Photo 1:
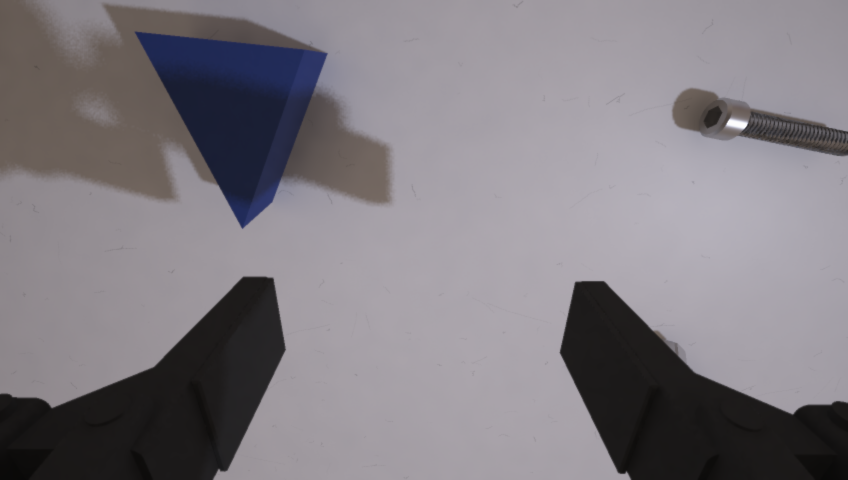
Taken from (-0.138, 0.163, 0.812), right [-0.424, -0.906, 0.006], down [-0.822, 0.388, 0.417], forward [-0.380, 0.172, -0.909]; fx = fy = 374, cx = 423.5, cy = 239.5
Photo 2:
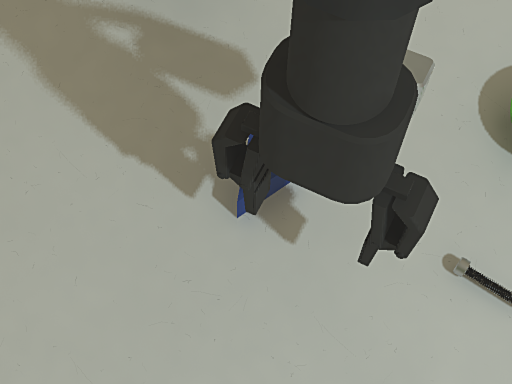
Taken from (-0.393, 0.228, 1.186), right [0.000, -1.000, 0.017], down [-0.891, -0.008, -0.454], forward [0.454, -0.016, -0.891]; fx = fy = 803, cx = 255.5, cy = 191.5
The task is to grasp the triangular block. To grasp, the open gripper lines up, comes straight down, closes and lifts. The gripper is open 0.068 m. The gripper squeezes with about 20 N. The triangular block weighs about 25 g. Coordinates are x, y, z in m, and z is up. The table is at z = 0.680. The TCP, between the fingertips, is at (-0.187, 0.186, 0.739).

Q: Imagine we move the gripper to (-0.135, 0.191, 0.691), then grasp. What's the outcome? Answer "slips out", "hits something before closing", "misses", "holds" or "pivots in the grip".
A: hits something before closing
